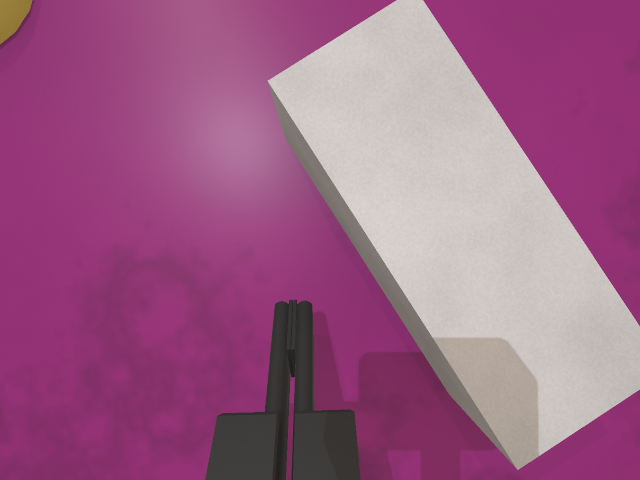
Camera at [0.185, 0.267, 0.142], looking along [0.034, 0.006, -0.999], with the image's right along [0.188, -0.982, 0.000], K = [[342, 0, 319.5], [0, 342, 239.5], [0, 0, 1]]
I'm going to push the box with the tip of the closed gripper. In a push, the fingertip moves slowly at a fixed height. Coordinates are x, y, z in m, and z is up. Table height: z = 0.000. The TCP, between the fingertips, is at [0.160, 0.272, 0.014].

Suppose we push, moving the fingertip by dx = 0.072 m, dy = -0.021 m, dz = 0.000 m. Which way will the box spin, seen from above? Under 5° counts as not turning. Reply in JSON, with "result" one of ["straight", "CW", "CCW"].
{"result": "CW"}

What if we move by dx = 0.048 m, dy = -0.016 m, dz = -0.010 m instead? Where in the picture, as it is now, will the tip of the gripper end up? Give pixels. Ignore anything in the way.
[358, 201]

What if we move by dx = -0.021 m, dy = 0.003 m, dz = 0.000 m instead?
[276, 368]

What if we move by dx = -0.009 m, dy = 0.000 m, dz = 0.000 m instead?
[290, 339]

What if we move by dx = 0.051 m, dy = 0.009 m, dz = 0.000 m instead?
[296, 177]
